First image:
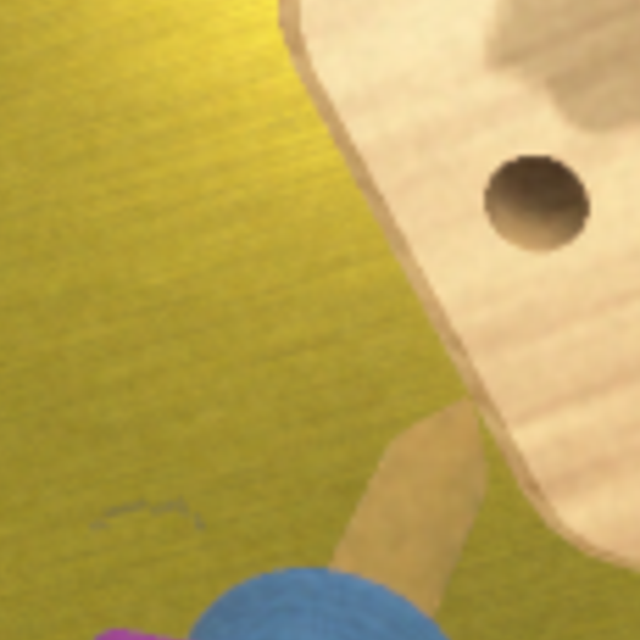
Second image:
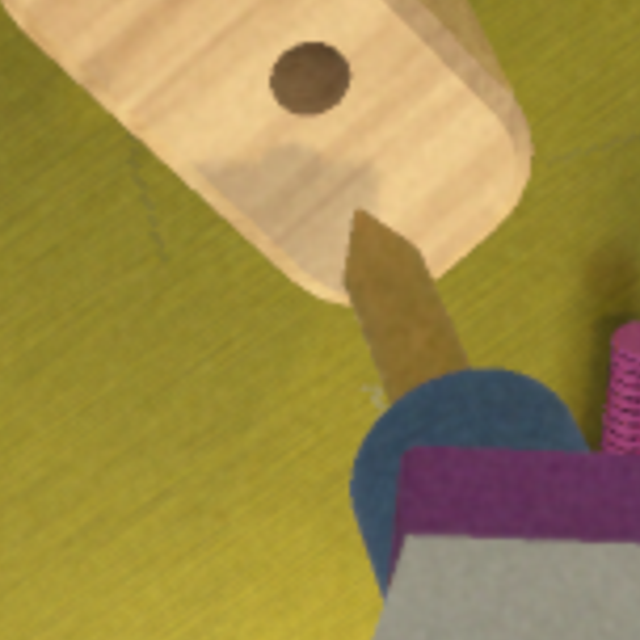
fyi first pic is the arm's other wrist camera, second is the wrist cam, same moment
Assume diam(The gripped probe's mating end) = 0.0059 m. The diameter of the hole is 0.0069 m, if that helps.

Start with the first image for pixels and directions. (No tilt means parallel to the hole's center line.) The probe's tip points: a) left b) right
b
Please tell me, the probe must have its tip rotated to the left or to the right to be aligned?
To the left.
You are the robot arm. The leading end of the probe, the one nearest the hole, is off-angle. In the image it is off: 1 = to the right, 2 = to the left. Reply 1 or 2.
1
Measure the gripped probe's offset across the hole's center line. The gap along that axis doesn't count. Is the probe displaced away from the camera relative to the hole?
Yes
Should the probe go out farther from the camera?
No
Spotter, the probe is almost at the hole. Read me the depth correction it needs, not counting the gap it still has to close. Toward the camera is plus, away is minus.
+1.0 mm
